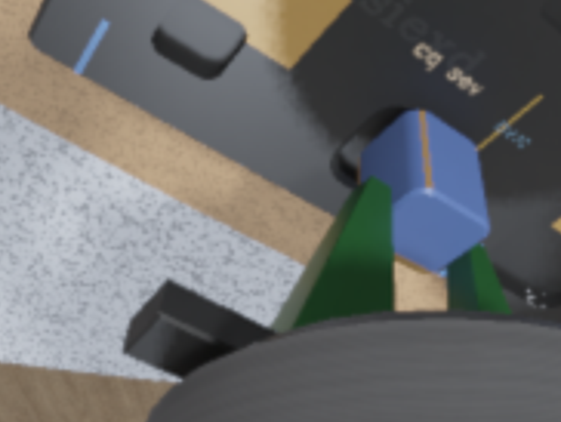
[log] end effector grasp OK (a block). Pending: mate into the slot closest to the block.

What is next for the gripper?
Swing the block's rear end 3° left and 2° towards the camera, pivoting on its leading end. Shift the block 3.7 mm left and 4.4 mm away from the camera. Then guide it straight in.
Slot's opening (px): (400, 163)
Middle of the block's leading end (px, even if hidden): (418, 152)
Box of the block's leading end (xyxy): [357, 105, 478, 194]
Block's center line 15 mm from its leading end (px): (422, 204)
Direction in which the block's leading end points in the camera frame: [-0.10, -0.76, 0.64]
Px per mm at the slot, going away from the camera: 3.5
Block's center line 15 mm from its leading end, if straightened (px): (419, 202)
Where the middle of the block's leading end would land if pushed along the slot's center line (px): (417, 147)
